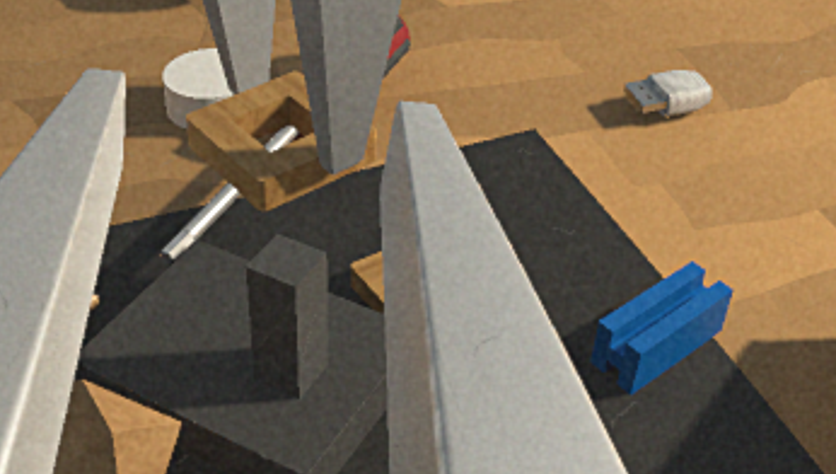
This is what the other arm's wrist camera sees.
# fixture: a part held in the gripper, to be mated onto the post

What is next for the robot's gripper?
Roll the part 23° anticlockwise, as seen from its rear end. Then push it straight on.
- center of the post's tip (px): [286, 259]
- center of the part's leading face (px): [281, 153]
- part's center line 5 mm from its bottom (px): [280, 132]
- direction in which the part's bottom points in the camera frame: [0.07, 0.84, 0.53]
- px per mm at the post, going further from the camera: 3.1
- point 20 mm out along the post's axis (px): [283, 184]
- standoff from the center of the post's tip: 27.5 mm
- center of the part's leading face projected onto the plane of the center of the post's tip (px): [286, 258]
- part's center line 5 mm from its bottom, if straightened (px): [280, 132]
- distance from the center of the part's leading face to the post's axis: 0.3 mm
